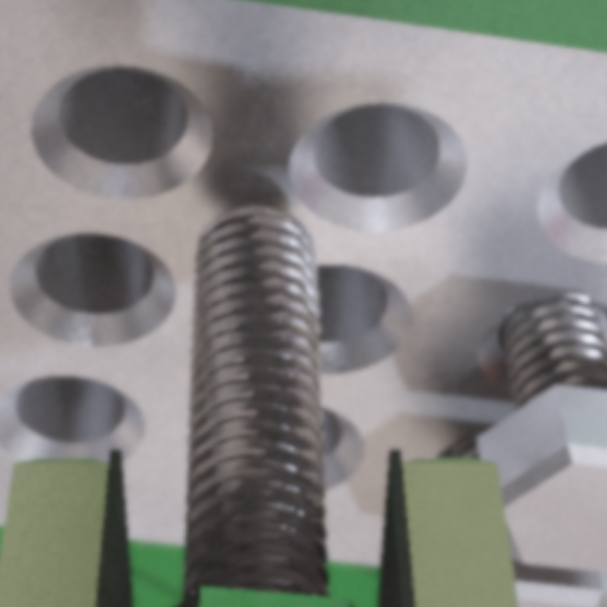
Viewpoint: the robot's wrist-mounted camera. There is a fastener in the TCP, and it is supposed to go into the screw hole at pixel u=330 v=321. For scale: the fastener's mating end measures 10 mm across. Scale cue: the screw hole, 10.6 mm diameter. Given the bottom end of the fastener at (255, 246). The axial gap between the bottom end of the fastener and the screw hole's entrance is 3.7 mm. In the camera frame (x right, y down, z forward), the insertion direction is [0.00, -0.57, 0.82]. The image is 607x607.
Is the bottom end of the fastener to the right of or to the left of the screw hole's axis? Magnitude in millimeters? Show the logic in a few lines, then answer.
Tip at (255, 246), screw hole at (330, 321)
Gap along the axis ≈ 3.7 mm
Pushed straight in, it lands at (255, 213)
Its miss has a component of 71.4 px to the left
Scale that way ≈ 11.6 px/mm
Offset = 71.4 / 11.6 = 6.2 mm
So: left, 6.2 mm

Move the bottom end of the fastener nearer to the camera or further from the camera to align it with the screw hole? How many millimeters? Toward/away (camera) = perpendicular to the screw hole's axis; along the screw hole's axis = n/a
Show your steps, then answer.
Tip at (255, 246), screw hole at (330, 321)
Gap along the axis ≈ 3.7 mm
Pushed straight in, it lands at (255, 213)
Its miss has a component of 109.5 px nearer to the camera
Scale that way ≈ 8.04 px/mm
Offset = 109.5 / 8.04 = 13.6 mm
So: further, 13.6 mm

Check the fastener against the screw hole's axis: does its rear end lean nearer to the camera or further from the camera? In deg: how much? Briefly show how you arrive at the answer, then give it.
If it were straight, the fastener would be seen about 47° from end-on
It's seen about 47° from end-on
Its rear end leans 47 - 47 = 0°
So: 0 degrees

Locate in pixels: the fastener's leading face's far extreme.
(257, 286)

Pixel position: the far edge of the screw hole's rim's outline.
(330, 360)

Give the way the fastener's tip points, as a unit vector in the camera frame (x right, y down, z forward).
[0.00, -0.57, 0.82]

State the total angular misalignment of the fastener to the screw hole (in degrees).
0 degrees
